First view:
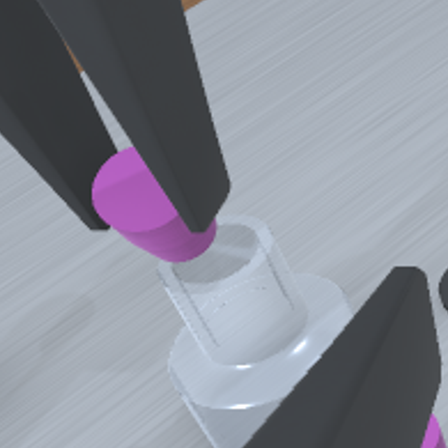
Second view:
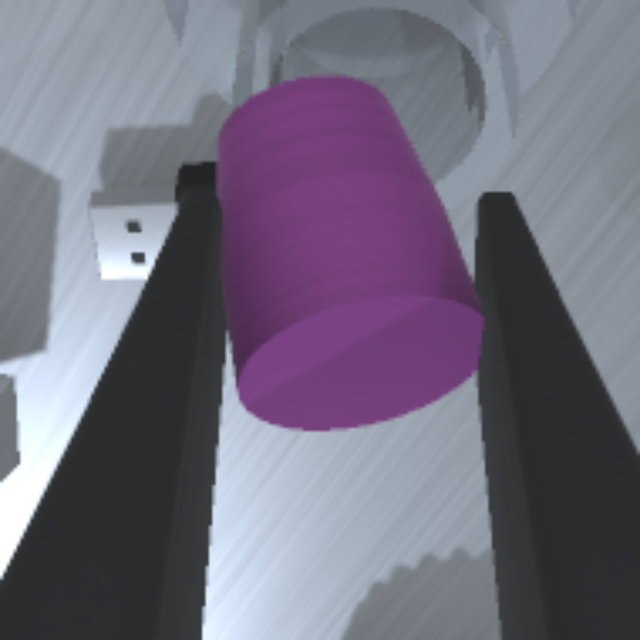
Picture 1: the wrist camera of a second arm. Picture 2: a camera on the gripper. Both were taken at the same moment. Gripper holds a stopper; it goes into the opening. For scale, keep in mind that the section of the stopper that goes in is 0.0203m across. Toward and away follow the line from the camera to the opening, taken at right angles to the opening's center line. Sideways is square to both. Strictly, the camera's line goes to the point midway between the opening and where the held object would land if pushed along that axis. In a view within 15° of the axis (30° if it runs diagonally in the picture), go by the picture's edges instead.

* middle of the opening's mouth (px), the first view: (215, 253)
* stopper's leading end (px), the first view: (181, 230)
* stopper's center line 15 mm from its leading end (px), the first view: (158, 204)
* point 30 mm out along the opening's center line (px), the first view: (163, 158)
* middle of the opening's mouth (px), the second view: (376, 106)
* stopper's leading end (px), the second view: (305, 133)
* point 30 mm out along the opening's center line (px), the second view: (382, 294)
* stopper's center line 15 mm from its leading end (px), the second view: (340, 270)
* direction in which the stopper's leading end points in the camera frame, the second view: [-0.21, -0.80, 0.56]
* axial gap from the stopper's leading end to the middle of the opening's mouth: 6 mm
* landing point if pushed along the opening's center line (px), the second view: (307, 98)
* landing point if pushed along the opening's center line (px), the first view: (192, 250)
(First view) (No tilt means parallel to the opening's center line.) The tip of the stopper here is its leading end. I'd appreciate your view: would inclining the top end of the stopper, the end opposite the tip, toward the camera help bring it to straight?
No
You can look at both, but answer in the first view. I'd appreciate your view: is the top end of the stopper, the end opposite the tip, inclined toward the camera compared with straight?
Yes
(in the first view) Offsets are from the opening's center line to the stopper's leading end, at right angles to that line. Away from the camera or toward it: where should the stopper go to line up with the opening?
Toward it
